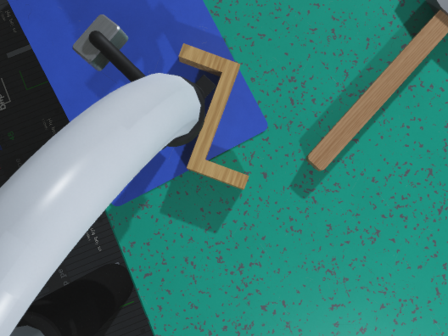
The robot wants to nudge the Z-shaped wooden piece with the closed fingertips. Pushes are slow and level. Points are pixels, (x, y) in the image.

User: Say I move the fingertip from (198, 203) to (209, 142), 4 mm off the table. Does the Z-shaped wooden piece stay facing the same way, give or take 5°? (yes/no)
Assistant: yes
